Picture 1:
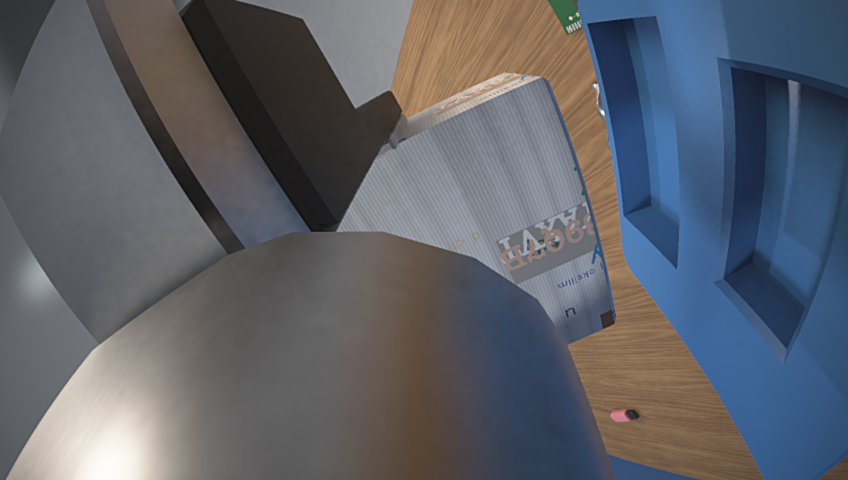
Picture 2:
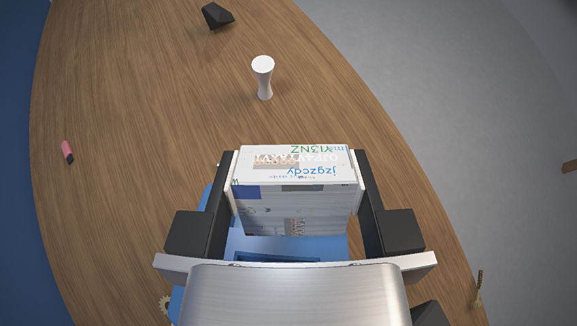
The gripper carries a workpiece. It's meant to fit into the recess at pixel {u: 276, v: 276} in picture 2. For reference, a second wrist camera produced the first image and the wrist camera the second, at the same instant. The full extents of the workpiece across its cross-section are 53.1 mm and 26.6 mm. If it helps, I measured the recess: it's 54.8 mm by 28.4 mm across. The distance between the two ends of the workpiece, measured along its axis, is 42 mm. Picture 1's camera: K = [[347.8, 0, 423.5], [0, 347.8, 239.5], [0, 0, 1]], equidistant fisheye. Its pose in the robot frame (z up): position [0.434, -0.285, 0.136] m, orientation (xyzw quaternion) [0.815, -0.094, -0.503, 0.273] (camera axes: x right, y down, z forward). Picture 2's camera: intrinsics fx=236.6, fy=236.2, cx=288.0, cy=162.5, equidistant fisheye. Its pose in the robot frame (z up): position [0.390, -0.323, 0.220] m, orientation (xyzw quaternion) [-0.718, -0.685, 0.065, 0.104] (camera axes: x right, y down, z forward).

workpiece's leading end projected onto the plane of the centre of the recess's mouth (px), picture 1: (706, 148)
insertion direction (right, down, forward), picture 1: [0.93, -0.32, -0.17]
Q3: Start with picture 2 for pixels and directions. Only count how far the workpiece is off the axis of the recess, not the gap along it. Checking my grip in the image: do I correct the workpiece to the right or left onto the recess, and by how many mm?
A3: Left, 5.3 mm
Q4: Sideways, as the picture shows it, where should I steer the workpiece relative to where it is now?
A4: Further left
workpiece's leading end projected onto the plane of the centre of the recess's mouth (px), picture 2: (288, 247)
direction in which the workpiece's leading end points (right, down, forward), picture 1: [0.89, -0.40, -0.23]
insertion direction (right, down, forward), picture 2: [-0.08, 0.74, 0.67]
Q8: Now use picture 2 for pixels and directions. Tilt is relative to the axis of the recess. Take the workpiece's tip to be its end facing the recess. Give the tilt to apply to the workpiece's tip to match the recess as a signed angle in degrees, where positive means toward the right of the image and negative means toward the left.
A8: -6°
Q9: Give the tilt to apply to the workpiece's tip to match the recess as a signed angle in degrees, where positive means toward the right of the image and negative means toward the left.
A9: -6°
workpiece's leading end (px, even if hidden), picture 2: (294, 217)
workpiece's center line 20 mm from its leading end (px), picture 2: (294, 194)
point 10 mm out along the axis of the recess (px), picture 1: (741, 233)
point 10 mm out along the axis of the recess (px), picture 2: (276, 271)
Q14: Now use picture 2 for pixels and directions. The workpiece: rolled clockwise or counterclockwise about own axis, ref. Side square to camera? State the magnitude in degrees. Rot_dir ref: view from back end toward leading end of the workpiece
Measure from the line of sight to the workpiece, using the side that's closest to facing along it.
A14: 0 degrees
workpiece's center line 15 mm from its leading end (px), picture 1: (506, 223)
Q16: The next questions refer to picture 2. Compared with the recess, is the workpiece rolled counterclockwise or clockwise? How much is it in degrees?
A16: 1 degree counterclockwise
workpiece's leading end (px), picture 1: (571, 194)
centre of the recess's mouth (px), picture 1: (771, 218)
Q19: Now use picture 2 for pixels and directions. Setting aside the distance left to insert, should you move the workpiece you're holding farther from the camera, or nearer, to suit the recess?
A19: Nearer
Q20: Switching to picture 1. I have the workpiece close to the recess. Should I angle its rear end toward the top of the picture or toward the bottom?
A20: Top
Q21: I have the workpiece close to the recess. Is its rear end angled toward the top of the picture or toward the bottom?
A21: Bottom
